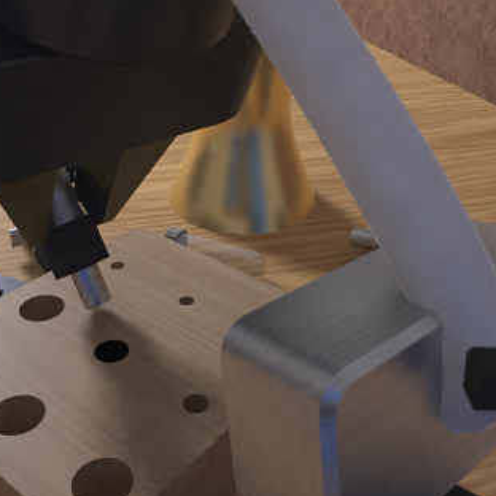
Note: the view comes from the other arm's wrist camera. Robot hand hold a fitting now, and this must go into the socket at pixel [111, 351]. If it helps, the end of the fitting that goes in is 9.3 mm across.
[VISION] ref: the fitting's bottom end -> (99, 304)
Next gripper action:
Swing the fitting's tail end 18.4 deg right and 28.5 deg toward the camera, pivoting on its tip. Move the fitting 3 mm right and 20 mm toward the camera. Then push it straight in.
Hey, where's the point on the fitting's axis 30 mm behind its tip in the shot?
(61, 219)
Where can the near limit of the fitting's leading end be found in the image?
(97, 307)
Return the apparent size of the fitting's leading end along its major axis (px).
28 px
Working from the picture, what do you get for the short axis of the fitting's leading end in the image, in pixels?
3 px
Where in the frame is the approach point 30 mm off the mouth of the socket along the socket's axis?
(104, 267)
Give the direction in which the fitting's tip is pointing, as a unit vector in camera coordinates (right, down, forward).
[0.39, 0.92, 0.06]
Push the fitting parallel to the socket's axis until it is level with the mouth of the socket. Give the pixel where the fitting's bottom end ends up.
(100, 312)
